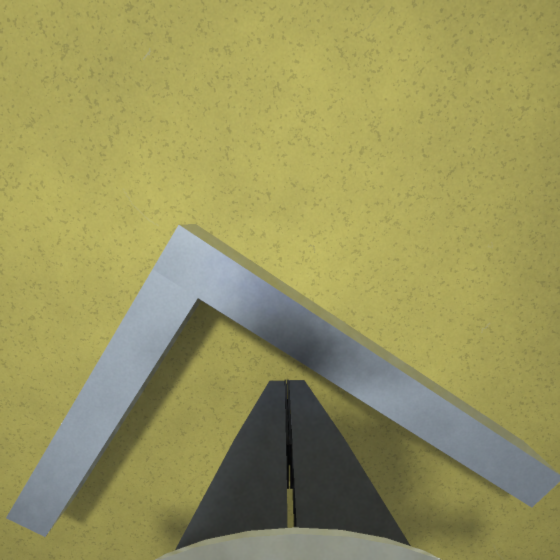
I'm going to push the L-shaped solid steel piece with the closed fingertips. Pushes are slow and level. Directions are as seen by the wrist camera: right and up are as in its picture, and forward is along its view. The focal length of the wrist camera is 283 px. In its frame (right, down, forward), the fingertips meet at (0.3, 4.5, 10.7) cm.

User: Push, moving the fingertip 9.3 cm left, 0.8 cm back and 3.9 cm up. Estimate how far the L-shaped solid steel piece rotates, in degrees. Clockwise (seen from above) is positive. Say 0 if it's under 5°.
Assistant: 0

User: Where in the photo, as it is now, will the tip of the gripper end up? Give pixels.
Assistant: (21, 294)

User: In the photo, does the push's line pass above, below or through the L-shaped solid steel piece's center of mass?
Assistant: Through it

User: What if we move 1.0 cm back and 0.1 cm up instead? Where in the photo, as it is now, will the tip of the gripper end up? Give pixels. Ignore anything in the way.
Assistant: (287, 406)

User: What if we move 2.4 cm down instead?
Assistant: (287, 460)
